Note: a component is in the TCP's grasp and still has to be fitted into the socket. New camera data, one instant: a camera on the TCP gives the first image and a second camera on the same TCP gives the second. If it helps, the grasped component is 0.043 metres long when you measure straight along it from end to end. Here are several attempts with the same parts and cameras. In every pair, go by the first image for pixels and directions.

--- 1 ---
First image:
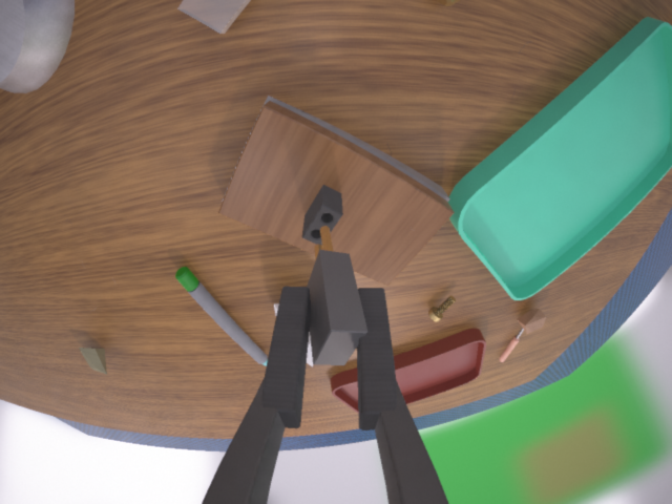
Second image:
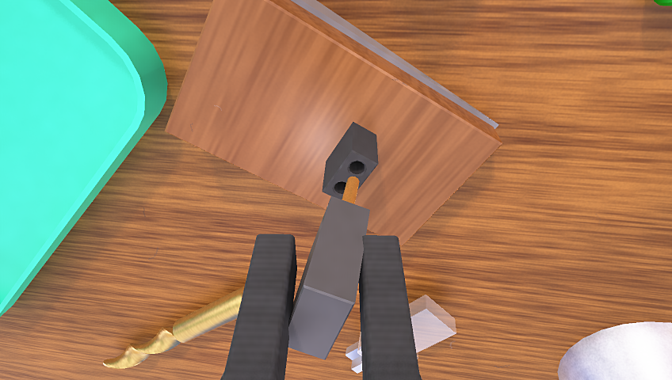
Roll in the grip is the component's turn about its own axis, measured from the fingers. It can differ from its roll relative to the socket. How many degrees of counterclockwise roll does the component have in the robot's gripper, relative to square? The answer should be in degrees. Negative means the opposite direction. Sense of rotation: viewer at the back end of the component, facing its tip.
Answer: -17
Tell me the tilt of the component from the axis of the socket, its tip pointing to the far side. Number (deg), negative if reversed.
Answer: -3
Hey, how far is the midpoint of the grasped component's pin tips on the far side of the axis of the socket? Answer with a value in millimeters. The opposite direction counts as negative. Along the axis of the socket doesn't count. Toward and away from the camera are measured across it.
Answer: 0.2
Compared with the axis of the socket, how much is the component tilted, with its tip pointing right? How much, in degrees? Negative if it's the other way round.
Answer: -7
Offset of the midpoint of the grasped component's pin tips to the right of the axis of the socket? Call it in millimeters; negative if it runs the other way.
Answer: 0.1
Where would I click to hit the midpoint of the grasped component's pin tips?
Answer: (321, 238)
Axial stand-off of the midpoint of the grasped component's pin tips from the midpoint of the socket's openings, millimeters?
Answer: 7.0 mm

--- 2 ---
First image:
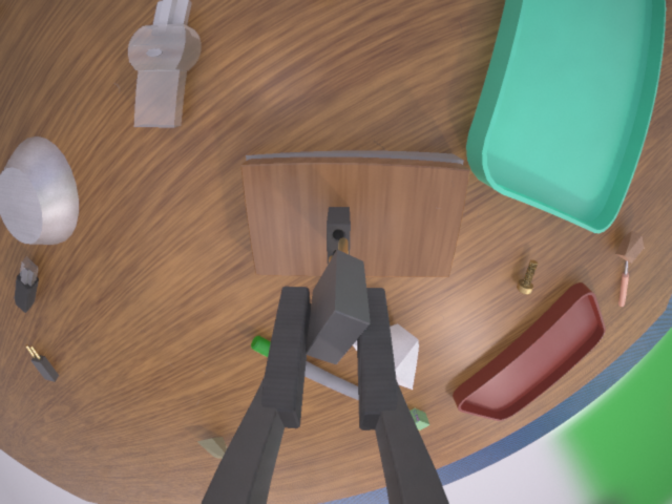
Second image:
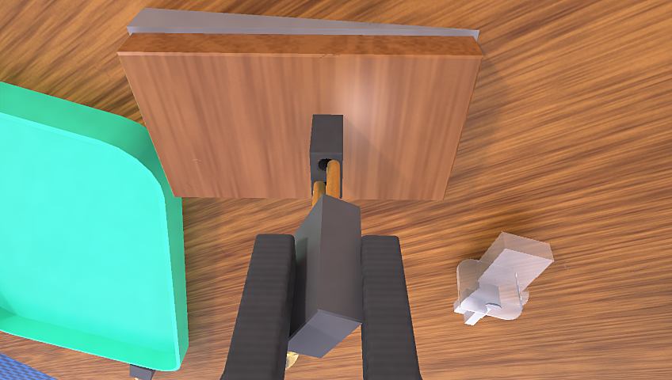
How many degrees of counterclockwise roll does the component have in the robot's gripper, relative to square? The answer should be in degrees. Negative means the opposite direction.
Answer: -27
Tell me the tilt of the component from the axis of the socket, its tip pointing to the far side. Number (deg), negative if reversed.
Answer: 0
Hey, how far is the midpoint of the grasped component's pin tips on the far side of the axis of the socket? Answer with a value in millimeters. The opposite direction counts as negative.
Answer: 1.6
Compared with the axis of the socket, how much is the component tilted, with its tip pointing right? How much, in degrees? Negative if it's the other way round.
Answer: 0
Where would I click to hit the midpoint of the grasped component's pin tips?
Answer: (338, 250)
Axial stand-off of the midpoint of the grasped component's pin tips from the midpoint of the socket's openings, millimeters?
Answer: 0.8 mm

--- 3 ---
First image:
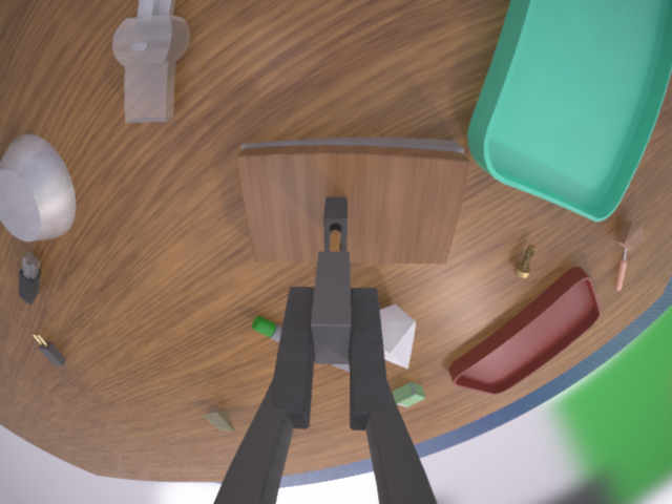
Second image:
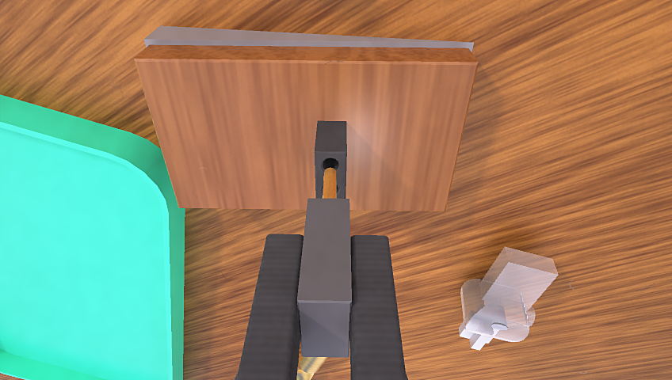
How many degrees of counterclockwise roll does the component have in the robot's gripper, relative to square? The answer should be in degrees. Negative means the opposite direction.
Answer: 0
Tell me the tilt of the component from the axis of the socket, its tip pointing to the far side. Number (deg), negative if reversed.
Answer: 0
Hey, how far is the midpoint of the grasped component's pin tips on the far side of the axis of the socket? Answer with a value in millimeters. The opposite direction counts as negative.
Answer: 0.0
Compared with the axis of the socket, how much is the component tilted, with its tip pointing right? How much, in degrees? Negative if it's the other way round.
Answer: 0
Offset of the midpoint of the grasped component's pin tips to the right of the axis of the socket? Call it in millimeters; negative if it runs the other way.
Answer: 0.0
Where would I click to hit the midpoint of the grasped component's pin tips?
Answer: (335, 243)
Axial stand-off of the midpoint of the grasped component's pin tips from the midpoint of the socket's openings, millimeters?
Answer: 3.0 mm

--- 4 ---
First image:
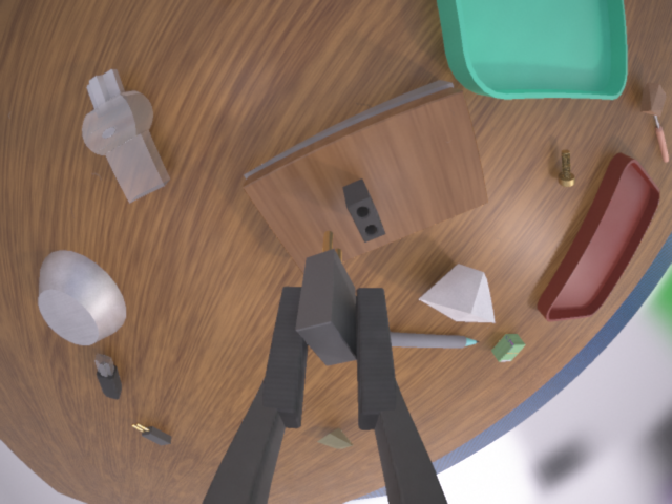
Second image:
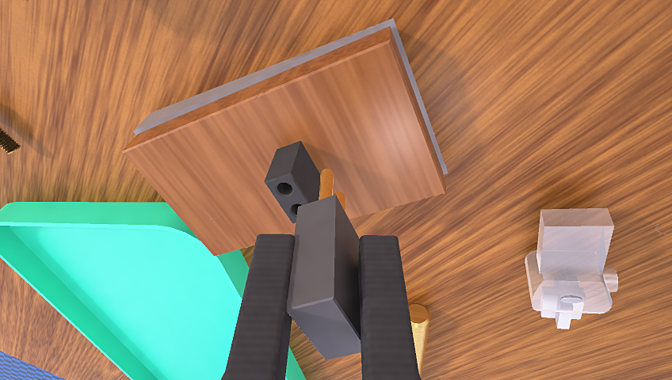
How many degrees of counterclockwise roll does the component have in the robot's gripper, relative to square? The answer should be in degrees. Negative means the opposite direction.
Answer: 23
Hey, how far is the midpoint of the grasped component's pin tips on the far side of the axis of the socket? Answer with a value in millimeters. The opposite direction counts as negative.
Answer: 5.2
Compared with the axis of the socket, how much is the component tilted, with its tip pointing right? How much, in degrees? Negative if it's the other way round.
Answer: 5
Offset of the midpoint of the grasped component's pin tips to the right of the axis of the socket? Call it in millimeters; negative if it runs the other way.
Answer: -12.9
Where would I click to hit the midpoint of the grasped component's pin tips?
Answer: (333, 243)
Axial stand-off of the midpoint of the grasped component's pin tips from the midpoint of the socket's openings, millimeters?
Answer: 1.6 mm

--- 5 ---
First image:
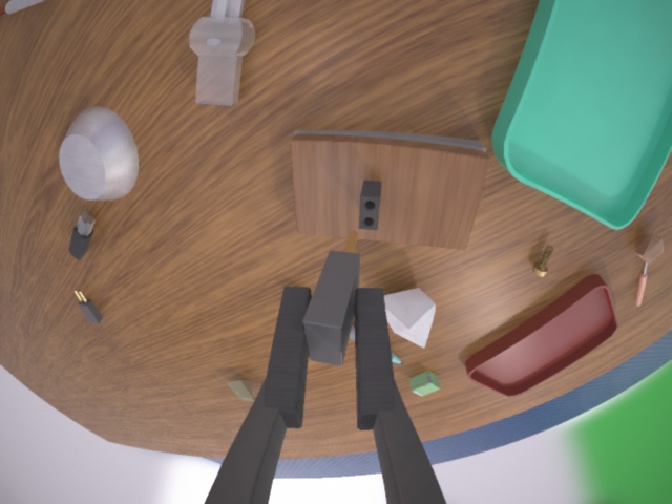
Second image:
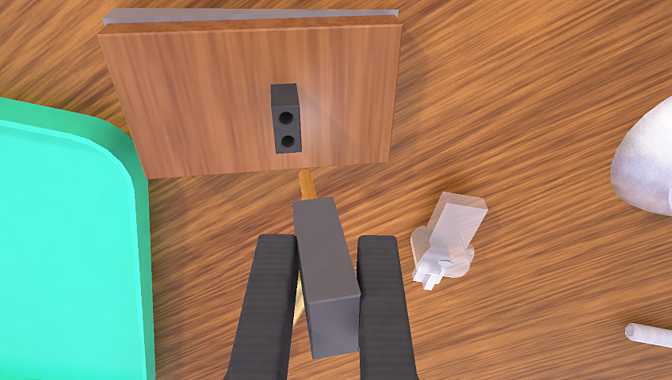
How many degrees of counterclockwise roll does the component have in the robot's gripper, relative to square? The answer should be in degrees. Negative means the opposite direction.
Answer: 1
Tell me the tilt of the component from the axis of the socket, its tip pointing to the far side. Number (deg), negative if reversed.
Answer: -1
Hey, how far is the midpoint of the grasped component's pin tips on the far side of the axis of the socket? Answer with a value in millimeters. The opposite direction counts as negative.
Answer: -2.2
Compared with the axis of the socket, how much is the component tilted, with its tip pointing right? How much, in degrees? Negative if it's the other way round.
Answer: 3
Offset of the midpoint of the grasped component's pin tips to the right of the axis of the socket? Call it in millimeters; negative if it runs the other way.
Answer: -3.7
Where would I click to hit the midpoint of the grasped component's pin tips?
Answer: (353, 243)
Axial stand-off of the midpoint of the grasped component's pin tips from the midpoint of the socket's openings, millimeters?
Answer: 25.7 mm

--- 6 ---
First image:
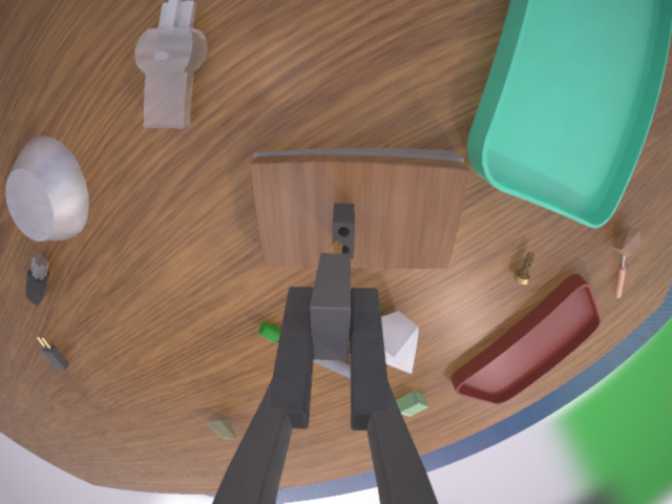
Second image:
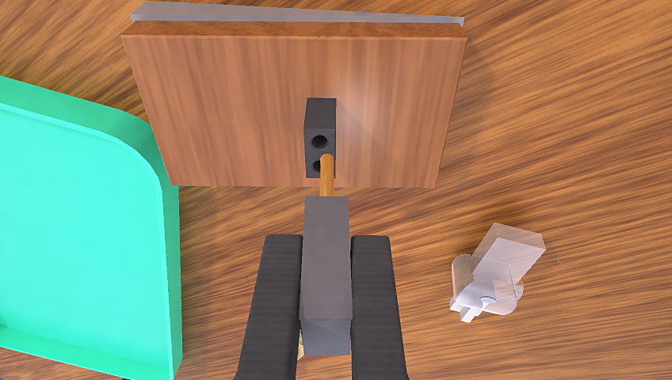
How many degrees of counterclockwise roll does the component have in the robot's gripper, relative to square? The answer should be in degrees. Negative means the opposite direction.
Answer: 0
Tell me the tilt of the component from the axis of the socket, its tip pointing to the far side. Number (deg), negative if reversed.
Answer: 8
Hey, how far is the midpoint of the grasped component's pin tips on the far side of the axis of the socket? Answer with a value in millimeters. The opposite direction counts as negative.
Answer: 1.1
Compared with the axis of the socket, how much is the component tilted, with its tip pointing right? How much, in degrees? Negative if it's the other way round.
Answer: 1
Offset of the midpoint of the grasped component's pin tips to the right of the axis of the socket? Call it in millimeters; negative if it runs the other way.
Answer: -2.0
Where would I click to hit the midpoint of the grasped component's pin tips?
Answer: (337, 255)
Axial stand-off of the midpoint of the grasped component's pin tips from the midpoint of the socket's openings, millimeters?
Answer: 7.5 mm
